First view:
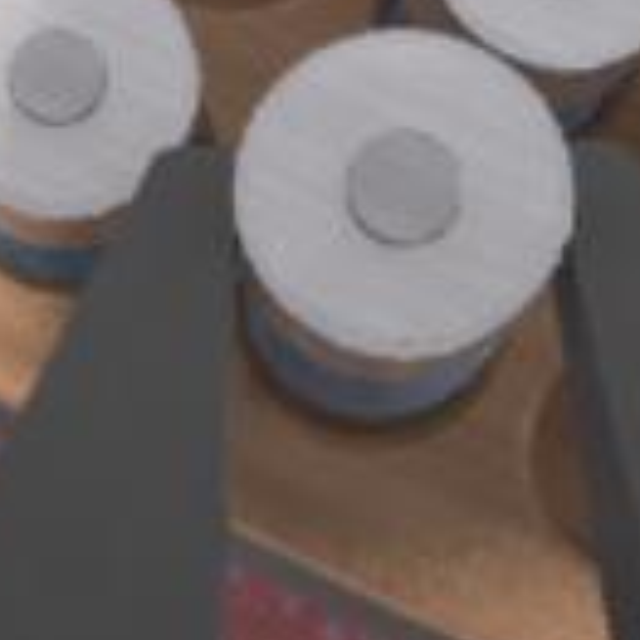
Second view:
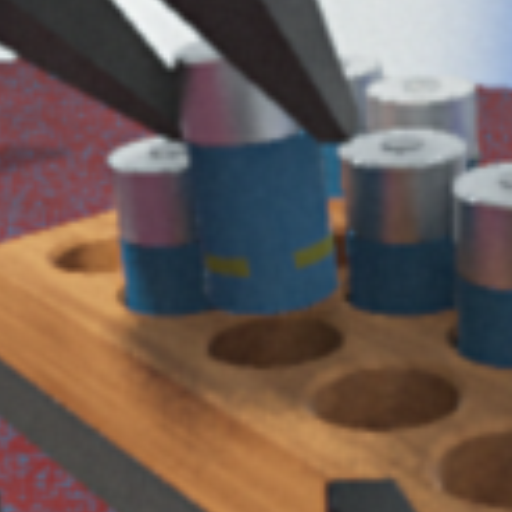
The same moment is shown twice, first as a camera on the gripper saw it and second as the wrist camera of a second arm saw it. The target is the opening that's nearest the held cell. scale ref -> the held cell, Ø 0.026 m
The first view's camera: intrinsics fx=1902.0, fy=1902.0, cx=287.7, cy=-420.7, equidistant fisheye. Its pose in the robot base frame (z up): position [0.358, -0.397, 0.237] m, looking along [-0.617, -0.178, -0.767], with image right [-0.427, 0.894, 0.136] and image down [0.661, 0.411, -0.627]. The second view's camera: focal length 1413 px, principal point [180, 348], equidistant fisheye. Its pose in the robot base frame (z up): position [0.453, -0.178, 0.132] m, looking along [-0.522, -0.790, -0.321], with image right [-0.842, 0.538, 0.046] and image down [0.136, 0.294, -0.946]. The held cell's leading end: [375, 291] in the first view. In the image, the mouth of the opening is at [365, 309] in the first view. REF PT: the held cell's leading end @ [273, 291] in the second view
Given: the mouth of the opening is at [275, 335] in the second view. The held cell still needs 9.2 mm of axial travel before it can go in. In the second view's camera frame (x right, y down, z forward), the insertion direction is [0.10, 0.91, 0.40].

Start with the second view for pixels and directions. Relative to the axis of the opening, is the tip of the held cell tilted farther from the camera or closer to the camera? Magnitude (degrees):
Closer, 2 deg
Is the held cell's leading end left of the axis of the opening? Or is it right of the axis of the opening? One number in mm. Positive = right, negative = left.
+0.4
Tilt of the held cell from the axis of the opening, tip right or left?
Right
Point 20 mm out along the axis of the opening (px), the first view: [385, 279]
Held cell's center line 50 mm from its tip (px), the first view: [403, 189]
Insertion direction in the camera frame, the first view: [-0.06, 0.50, 0.86]
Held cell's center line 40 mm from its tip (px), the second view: [246, 94]
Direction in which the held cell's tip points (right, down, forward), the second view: [0.15, 0.92, 0.37]
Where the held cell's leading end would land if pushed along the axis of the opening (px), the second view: [277, 334]
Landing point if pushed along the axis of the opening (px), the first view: [366, 305]
